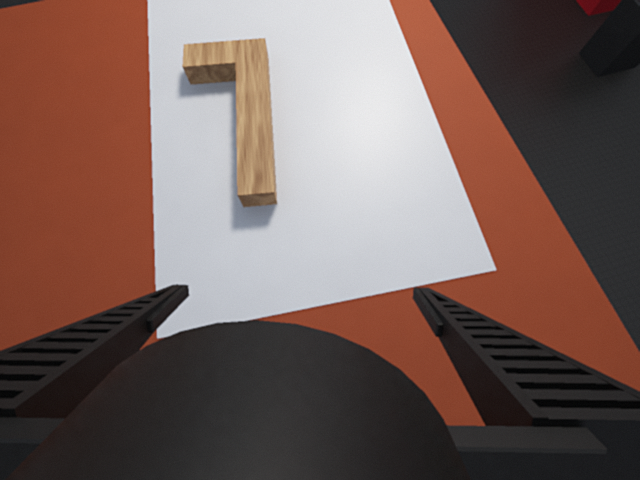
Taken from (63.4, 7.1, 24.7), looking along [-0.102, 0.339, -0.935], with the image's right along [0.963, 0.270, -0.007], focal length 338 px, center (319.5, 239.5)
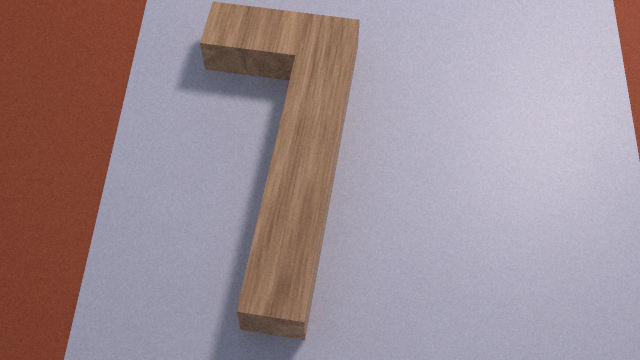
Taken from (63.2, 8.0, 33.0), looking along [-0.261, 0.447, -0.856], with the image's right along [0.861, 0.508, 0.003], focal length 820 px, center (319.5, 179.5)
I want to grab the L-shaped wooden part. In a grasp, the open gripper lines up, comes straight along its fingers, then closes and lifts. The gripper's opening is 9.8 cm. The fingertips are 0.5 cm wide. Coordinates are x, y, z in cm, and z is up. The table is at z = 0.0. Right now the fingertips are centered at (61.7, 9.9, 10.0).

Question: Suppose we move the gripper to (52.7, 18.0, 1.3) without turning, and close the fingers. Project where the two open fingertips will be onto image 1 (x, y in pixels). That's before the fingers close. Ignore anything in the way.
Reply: (165, 186) and (289, 187)

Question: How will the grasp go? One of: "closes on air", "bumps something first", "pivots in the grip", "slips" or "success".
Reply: success
